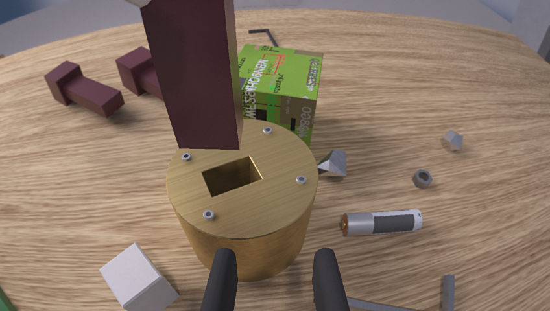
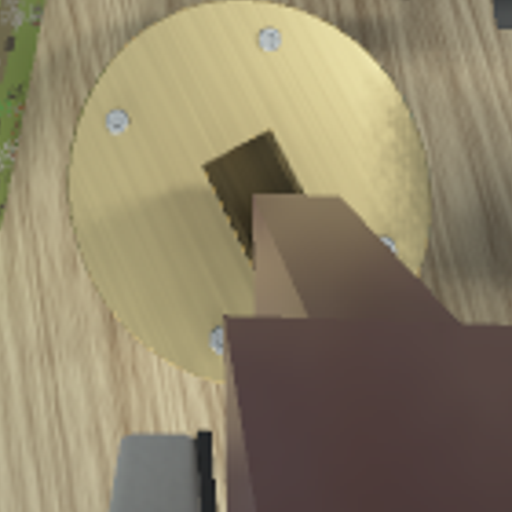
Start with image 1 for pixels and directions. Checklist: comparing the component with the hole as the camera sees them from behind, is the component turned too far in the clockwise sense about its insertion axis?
Yes

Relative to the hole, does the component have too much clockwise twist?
Yes.

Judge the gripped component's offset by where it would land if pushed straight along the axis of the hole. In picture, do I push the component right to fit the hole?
Yes

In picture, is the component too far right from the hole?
No

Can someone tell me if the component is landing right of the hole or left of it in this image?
It's landing left of it.

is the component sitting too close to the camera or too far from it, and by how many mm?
too close to the camera, 1.1 mm
